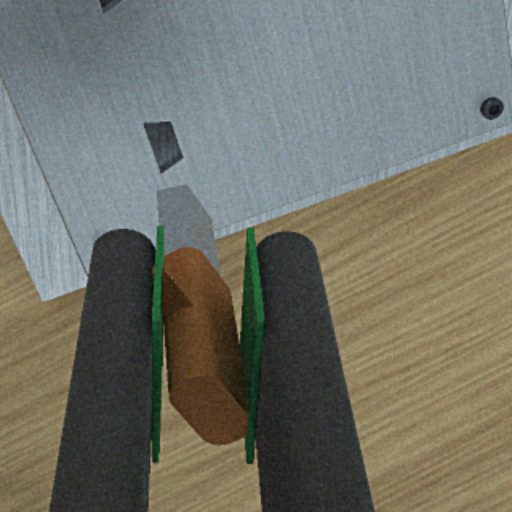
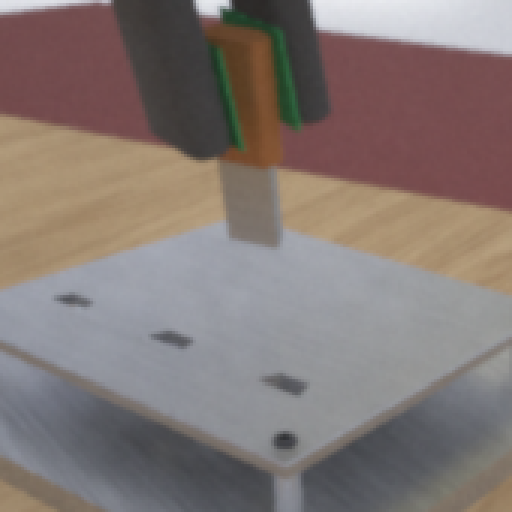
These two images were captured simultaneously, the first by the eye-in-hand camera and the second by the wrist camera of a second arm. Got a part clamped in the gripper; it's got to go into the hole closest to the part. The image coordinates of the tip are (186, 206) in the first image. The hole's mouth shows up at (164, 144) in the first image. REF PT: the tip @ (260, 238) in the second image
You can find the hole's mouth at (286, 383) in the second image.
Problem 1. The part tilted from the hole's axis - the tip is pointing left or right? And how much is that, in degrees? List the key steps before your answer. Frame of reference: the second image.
Tip at (260, 238)
30 mm back along its center line: (239, 80)
If it were straight, that would be at (248, 72)
The difference has a component of 8.8 px left
At about 6.03 px/mm, that's 8.8 / 6.03 = 1.5 mm
Its back end leans asin(1.5 / 30) = 3° that way, so its tip points right
Final answer: 3° right
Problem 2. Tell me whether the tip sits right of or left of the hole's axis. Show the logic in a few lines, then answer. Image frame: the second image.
Tip at (260, 238), hole at (286, 383)
Gap along the axis ≈ 29.0 mm
Pushed straight in, it lands at (269, 377)
Its miss has a component of 16.0 px left
Scale that way ≈ 5.14 px/mm
Offset = 16.0 / 5.14 = 3.1 mm
Final answer: Left
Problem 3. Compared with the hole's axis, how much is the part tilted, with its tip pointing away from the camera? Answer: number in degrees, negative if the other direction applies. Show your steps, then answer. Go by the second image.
If it were straight, the part would be seen about 71° from end-on
It's seen about 62° from end-on
Its back end leans 71 - 62 = 9° towards the camera, so its tip points away from the camera
Final answer: +9
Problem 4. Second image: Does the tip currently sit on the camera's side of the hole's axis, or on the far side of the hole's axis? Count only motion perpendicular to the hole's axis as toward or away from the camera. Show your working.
The second image: tip at (260, 238), hole at (286, 383)
The first image: tip at (186, 206), hole at (164, 144)
Let g be the gap along the axis, d the offset away from the second image's camera, and s the offset to the right in the second image
s ≈ -3.1 mm
In the second image it looks 27.2 mm out along the axis: 0.89 g + 0.45 d = 27.2
In the first image it looks 9.9 mm out along the axis: 0.47 g - 0.62 d + 0.62 s = 9.9
Solving: g = 29.1 mm, d = 3.0 mm
Final answer: Far side
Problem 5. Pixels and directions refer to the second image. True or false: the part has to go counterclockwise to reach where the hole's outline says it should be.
False.
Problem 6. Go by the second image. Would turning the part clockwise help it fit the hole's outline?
Yes.
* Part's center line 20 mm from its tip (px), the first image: (198, 300)
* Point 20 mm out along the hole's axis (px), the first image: (185, 198)
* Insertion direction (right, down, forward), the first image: [-0.20, -0.42, 0.89]
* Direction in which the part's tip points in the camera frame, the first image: [-0.08, -0.52, 0.85]
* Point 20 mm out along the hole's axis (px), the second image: (280, 289)
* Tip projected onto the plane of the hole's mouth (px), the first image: (156, 125)
